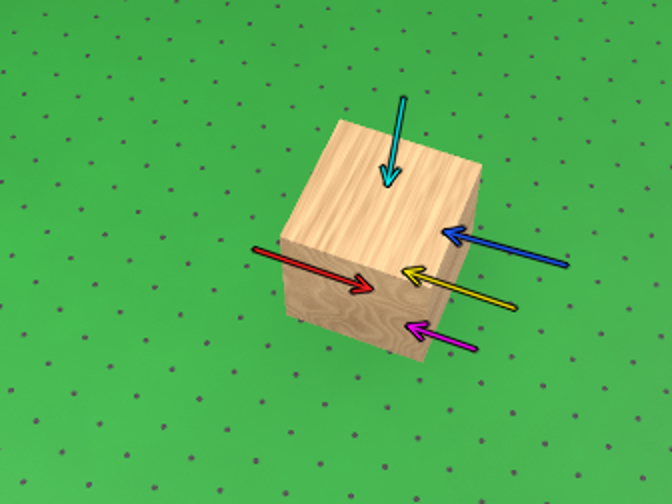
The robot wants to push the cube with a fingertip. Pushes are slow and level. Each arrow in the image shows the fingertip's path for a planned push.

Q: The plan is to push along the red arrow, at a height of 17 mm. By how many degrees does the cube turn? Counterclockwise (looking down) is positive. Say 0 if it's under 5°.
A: 41
